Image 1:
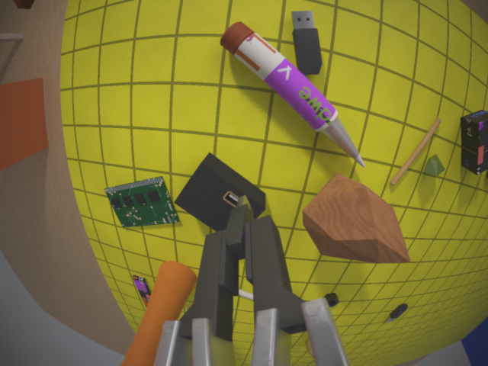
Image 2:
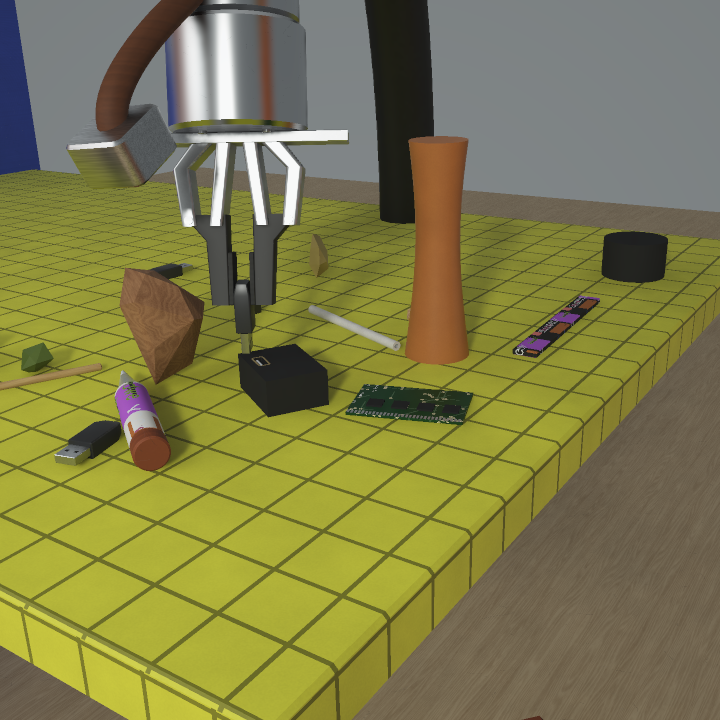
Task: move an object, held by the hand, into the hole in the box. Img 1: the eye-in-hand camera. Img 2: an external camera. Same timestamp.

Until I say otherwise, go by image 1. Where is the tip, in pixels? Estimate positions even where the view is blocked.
[246, 204]
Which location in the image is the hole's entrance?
[235, 201]
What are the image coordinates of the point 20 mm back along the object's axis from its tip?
[242, 225]
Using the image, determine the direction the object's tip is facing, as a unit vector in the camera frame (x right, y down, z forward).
[0.09, -0.43, 0.90]
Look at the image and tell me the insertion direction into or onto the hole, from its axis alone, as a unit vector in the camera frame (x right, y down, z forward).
[0.09, -0.43, 0.90]
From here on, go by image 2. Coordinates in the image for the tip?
[247, 350]
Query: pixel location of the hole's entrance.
[260, 361]
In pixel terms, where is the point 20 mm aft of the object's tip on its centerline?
[245, 316]
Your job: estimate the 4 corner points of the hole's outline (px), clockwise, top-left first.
[252, 358], [261, 357], [268, 364], [260, 365]
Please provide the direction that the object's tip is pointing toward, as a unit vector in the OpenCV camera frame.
[0.02, 0.93, 0.36]
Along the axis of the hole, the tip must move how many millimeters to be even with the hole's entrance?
6 mm
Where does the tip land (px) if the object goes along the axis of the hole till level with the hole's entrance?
[248, 360]
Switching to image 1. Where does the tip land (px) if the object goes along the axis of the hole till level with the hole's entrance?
[246, 199]
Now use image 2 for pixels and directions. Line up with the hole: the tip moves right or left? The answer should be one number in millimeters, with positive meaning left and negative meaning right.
-7
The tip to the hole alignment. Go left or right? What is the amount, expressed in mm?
7 mm right
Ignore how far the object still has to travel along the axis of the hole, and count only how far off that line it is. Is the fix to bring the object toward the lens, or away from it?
Toward the lens, 3 mm.
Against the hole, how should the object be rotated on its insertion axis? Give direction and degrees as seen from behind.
Anticlockwise 27°
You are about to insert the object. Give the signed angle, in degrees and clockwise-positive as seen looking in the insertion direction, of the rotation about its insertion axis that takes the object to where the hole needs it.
-27°
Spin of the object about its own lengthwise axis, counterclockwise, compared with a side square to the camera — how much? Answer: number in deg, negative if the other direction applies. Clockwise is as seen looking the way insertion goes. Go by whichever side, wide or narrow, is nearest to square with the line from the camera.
-11
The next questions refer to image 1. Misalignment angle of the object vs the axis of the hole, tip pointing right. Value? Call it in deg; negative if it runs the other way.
0
